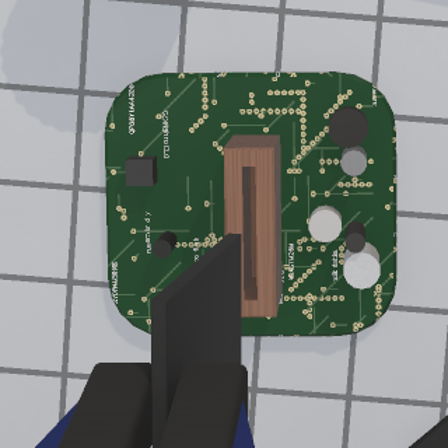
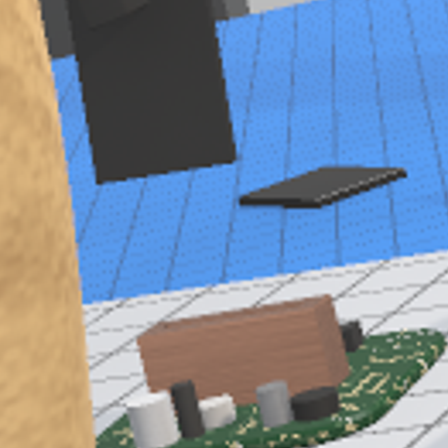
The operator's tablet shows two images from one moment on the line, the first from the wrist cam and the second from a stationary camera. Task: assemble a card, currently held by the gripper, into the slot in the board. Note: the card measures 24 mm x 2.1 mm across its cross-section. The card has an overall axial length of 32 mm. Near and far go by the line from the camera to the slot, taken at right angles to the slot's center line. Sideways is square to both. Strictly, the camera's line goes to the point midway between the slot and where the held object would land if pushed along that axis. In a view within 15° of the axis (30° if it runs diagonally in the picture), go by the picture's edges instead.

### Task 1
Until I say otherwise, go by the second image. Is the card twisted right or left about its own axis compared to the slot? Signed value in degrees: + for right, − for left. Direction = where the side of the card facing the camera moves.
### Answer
-0.8
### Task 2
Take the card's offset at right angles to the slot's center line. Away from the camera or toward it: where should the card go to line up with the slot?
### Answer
Toward it
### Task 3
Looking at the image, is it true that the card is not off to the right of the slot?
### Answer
Yes
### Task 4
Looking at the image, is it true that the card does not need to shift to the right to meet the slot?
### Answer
No
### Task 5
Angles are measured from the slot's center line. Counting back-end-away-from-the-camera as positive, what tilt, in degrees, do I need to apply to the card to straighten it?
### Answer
-8.3 degrees
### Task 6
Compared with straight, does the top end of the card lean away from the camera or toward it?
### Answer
away
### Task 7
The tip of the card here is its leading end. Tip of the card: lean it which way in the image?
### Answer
Right
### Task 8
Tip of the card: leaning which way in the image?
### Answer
Left
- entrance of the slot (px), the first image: (249, 233)
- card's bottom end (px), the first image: (235, 310)
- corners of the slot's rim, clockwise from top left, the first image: (242, 166), (255, 166), (257, 300), (244, 300)
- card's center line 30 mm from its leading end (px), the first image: (165, 391)
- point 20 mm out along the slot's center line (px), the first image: (235, 268)
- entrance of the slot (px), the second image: (233, 315)
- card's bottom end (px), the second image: (167, 173)
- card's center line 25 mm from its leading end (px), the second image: (141, 20)
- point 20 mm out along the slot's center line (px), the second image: (204, 197)
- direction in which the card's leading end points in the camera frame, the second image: [0.16, 0.99, 0.00]
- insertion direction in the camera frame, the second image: [0.21, 0.96, 0.16]
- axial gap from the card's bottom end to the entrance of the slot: 25 mm
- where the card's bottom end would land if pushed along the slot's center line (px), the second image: (203, 321)
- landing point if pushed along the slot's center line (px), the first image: (252, 261)
